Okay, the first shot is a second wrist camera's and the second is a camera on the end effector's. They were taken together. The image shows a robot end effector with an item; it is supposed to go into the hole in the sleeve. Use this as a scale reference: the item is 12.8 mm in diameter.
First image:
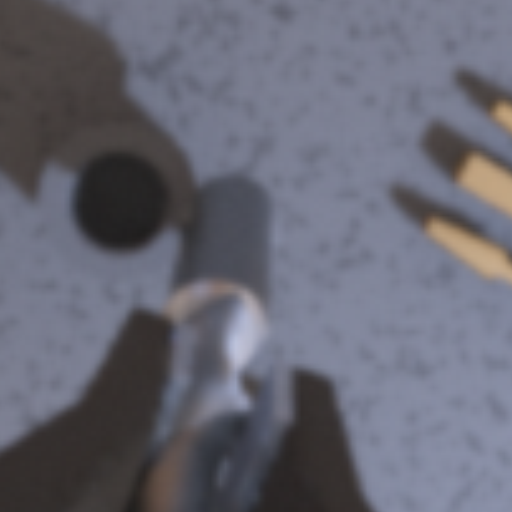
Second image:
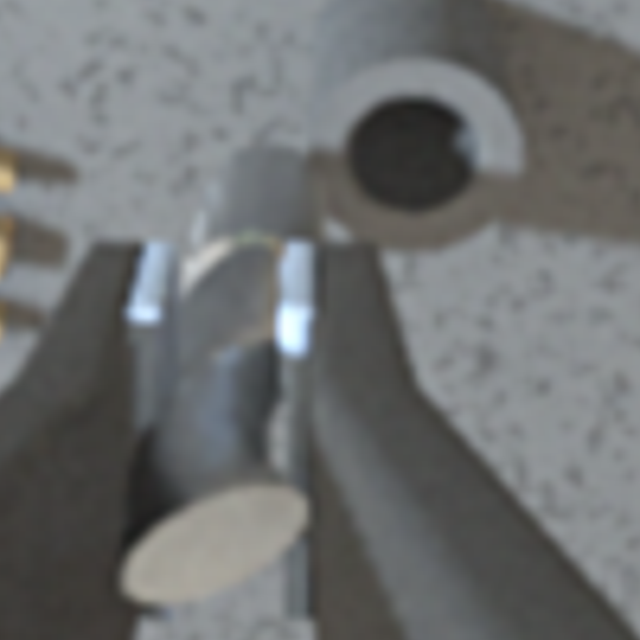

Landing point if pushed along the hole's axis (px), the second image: (267, 192)
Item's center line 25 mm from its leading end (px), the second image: (258, 255)
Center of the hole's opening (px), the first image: (118, 201)
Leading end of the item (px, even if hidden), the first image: (232, 214)
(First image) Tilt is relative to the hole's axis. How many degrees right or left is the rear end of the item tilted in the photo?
5.6° left.
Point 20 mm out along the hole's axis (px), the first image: (114, 212)
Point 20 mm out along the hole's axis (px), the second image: (420, 248)
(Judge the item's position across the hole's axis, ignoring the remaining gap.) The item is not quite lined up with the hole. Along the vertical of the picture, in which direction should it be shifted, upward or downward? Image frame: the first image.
Upward
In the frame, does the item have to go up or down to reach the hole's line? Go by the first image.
It has to go up in the frame.
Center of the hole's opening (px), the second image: (414, 158)
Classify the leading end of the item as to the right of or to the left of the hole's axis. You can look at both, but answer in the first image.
Right
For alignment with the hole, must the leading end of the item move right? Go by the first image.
No
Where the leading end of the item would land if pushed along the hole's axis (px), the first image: (232, 213)
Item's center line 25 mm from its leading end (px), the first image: (222, 276)
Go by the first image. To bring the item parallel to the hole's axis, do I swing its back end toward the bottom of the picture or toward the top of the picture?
Up
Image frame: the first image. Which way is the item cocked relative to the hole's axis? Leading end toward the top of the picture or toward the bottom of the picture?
Up
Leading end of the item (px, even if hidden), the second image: (267, 199)
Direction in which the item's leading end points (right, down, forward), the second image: [0.00, -0.26, 0.97]
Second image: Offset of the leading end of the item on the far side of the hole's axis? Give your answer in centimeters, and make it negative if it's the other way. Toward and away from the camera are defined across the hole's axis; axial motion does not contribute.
0.42
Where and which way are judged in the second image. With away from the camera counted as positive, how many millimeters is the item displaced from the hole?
4.2 mm
